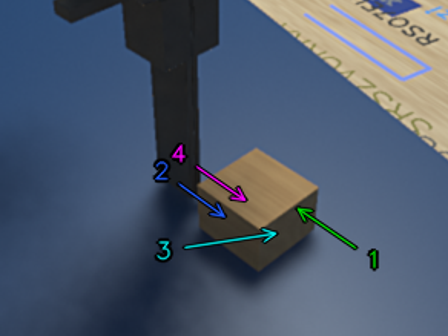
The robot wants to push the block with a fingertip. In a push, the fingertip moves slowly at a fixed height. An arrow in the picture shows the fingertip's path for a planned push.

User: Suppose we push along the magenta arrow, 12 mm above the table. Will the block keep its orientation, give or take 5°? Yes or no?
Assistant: Yes
